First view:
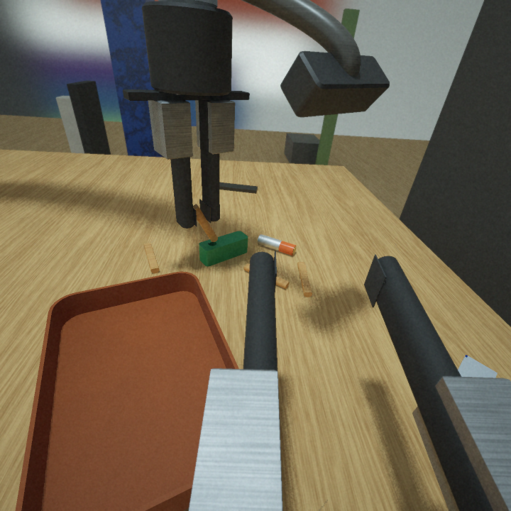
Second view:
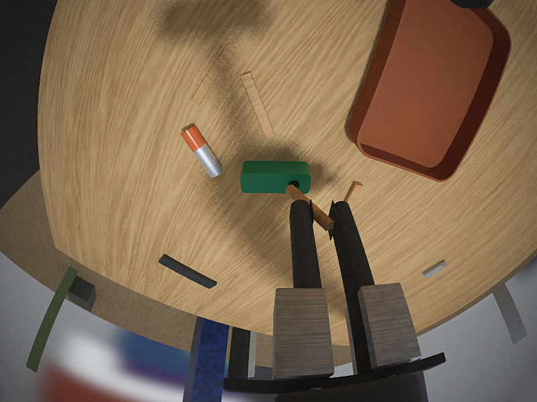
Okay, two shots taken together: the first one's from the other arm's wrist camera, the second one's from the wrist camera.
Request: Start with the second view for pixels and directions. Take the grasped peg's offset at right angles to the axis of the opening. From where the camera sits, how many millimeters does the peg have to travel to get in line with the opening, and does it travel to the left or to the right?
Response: 3.8 mm, to the right
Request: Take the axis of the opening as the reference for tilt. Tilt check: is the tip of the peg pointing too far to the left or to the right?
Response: left
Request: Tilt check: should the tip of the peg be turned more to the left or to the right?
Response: right
